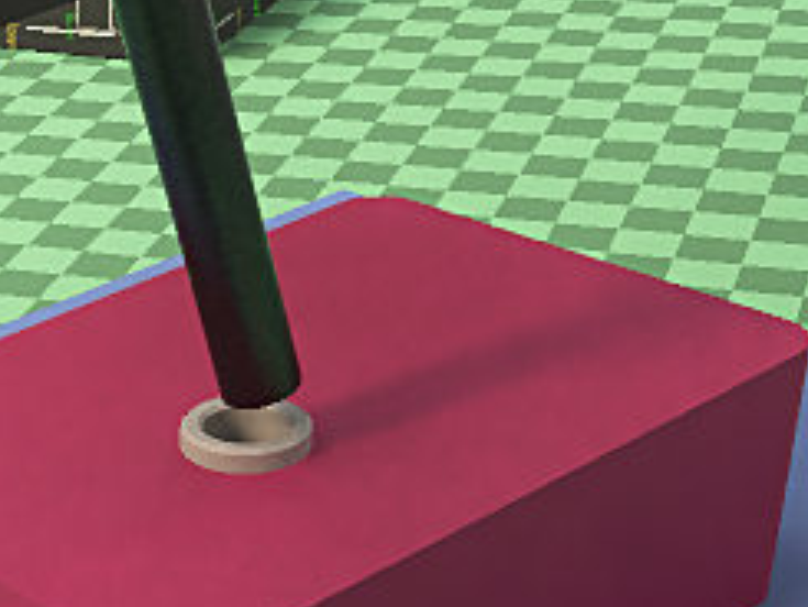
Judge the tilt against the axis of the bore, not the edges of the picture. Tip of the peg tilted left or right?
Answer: Right
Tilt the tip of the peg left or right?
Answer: Left
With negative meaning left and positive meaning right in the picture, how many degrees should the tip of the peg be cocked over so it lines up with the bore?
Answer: -14°
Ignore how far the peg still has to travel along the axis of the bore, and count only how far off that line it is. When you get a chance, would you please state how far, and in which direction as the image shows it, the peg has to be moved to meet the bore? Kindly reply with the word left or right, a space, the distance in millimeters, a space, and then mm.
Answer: left 1.4 mm
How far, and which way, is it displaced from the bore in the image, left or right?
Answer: 1.4 mm right
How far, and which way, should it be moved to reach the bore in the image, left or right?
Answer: 1.4 mm left
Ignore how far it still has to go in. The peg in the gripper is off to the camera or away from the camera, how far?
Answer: To the camera, 1.3 mm.
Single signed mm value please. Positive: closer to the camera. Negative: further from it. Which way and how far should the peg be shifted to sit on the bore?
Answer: -1.3
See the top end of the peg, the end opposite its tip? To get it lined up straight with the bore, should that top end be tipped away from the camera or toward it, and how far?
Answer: Away from the camera, 4 degrees.
